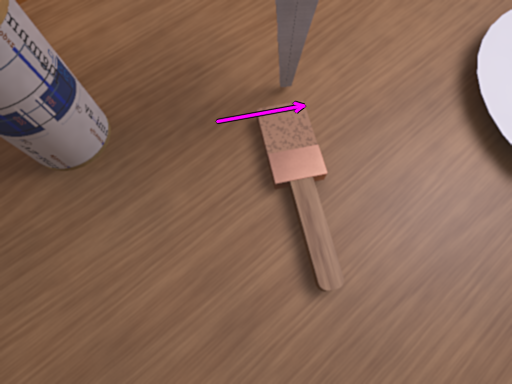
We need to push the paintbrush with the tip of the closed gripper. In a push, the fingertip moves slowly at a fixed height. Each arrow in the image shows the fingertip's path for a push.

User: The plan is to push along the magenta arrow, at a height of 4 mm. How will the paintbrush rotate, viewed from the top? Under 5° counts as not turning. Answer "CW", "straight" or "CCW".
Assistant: CW
